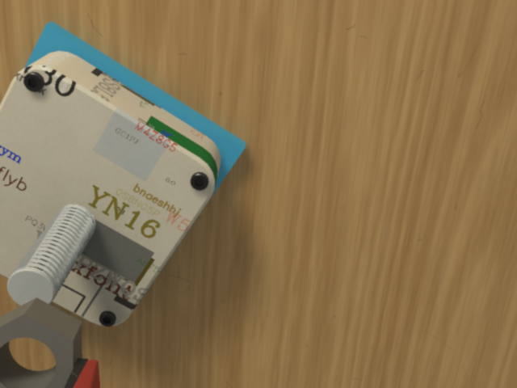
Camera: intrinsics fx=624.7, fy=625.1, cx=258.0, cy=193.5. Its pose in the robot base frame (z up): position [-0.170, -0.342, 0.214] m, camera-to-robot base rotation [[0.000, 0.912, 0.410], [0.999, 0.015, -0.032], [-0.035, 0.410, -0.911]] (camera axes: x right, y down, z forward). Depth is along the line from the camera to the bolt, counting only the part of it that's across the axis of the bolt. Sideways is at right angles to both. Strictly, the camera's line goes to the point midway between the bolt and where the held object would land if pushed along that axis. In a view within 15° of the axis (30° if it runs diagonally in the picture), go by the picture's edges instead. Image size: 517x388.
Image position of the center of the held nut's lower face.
(37, 344)
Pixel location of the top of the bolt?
(30, 290)
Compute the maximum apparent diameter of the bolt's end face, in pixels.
49 px
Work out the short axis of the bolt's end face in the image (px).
39 px
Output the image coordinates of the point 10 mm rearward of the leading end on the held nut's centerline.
(25, 365)
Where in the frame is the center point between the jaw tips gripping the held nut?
(32, 365)
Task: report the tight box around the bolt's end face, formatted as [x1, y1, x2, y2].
[6, 269, 54, 310]
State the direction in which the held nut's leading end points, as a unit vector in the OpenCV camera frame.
[-0.09, -0.18, 0.98]
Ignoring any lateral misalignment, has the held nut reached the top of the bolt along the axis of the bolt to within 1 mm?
no
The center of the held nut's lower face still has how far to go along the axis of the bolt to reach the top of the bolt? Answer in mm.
15 mm
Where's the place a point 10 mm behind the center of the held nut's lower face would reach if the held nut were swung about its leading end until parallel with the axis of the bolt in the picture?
(20, 375)
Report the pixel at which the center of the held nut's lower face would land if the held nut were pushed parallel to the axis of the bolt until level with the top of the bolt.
(60, 305)
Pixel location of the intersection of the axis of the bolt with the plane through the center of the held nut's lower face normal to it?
(4, 329)
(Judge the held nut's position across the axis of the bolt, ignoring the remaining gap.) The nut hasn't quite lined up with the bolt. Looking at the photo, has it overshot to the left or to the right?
It has overshot to the right.
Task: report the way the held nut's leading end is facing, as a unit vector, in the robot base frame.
[0.24, -0.13, -0.96]
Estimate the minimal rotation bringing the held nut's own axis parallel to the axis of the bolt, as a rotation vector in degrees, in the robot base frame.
[7, 14, 0]
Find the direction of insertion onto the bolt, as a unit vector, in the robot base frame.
[0.00, 0.00, -1.00]
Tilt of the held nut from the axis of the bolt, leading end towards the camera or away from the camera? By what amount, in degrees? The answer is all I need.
away, 15 degrees
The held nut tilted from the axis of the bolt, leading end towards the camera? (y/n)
no
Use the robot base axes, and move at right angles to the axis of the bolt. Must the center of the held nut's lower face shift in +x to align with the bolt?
no
